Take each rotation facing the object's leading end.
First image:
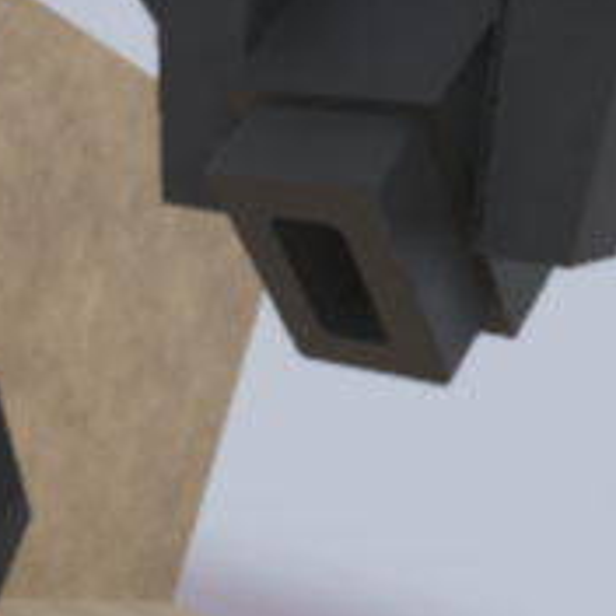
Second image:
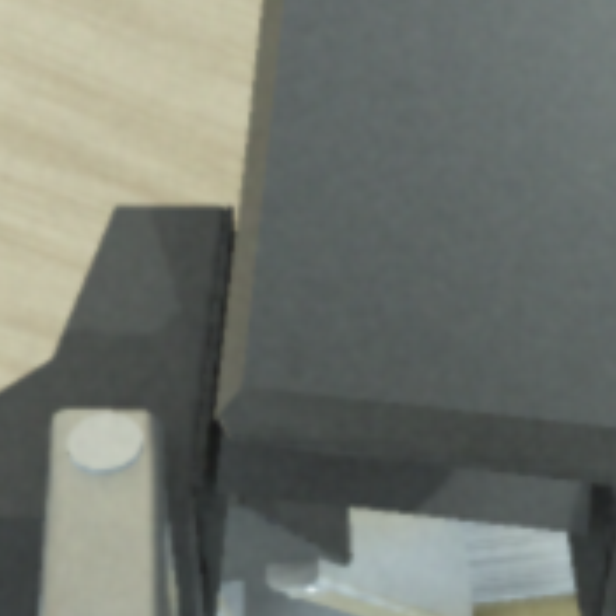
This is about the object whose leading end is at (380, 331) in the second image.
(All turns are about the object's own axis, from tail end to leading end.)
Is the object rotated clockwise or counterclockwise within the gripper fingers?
Counterclockwise
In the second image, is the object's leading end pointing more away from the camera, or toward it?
Away
